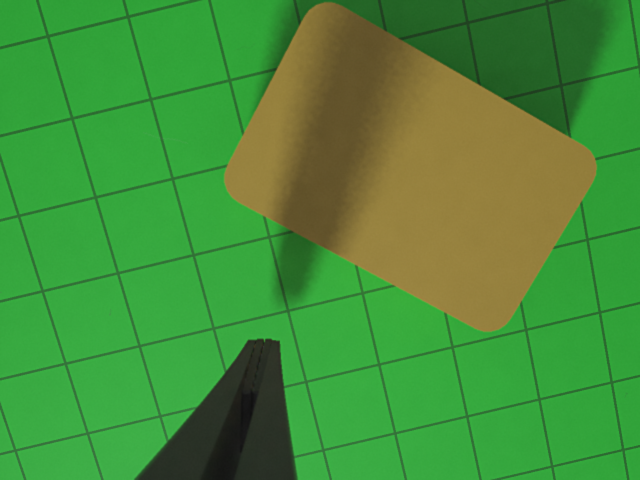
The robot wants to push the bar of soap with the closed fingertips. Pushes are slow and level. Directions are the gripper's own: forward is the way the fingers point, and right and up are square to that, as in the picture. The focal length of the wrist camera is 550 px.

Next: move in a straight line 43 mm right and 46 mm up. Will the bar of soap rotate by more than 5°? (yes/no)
yes

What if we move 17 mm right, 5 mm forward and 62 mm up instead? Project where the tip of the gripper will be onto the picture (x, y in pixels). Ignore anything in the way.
(332, 139)

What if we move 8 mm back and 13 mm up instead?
(262, 323)

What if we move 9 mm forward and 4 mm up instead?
(266, 336)

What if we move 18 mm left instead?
(197, 360)

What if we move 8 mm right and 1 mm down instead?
(293, 368)
